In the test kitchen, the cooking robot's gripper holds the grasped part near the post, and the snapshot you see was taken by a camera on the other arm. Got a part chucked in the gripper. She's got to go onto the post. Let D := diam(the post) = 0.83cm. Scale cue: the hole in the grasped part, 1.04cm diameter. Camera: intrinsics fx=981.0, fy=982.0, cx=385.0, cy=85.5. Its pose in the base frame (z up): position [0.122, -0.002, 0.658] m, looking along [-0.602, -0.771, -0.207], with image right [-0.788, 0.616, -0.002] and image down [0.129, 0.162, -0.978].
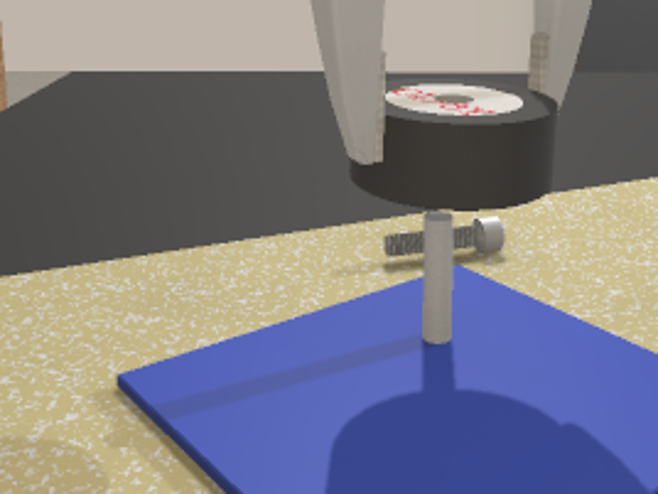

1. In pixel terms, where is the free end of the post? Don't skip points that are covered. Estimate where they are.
(438, 216)
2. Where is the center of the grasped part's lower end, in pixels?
(450, 178)
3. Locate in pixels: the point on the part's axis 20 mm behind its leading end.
(453, 104)
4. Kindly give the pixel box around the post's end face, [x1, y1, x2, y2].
[423, 211, 453, 221]
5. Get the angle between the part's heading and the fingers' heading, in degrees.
0.0 deg
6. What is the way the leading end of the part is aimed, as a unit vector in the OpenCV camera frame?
[-0.03, 0.98, 0.21]
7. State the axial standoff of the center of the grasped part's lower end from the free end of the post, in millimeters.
14.0 mm
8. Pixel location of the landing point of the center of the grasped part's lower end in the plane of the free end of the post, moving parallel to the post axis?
(449, 228)
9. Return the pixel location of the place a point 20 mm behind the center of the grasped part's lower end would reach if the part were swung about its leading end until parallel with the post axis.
(451, 104)
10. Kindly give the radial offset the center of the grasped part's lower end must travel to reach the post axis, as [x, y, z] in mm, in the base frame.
[-3.9, -9.1, 0.0]
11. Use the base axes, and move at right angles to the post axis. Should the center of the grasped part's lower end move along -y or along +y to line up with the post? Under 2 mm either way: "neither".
-y
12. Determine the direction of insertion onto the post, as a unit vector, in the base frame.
[0.00, 0.00, -1.00]
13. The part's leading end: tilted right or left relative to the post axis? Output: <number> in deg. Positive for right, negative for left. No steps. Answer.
-1.9
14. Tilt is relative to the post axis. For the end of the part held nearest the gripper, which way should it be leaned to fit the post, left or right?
left
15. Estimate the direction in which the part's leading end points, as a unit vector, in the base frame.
[0.03, -0.02, -1.00]
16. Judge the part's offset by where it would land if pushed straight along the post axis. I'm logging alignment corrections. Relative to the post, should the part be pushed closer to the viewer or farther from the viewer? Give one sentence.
It should be pushed farther from the viewer.
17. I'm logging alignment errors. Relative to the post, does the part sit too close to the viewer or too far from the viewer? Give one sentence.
It sits too close to the viewer.
